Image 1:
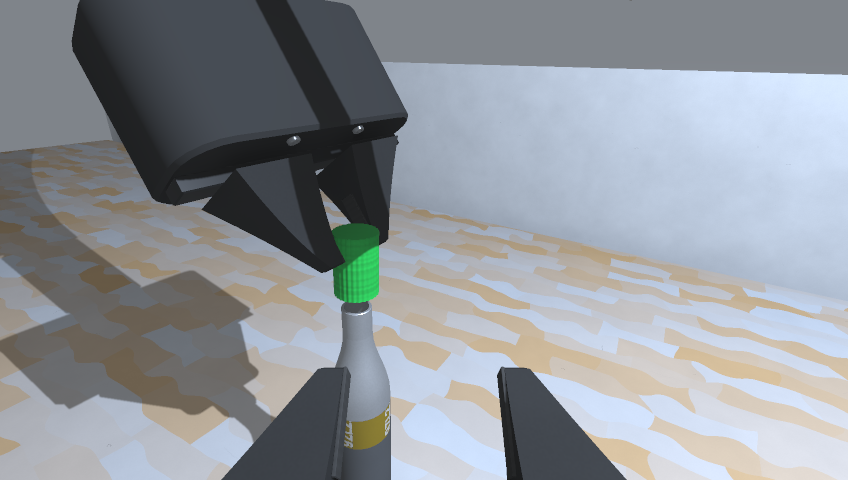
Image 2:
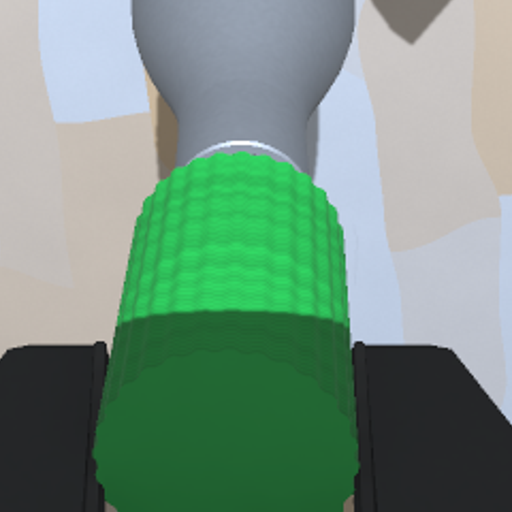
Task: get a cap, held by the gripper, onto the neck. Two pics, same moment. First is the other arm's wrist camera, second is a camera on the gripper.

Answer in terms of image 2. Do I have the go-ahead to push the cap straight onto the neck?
Yes. It's lined up and straight, so slide it straight on.
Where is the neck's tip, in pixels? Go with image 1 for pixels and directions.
(356, 306)
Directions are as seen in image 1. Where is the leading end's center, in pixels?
(356, 291)
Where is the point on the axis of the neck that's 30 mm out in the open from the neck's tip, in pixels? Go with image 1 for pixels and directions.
(353, 245)
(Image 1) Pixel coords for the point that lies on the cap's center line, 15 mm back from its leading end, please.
(356, 261)
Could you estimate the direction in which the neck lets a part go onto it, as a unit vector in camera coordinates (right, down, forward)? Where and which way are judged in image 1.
[-0.03, 0.92, 0.39]
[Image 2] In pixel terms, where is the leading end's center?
(238, 244)
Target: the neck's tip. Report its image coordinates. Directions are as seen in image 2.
(241, 203)
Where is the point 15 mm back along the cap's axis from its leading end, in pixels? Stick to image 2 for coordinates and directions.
(232, 344)
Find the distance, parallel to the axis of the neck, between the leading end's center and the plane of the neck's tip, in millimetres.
8 mm
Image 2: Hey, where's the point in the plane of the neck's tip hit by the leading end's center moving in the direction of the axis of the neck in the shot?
(239, 201)
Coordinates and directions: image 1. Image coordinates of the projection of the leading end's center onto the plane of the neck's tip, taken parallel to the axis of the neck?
(357, 306)
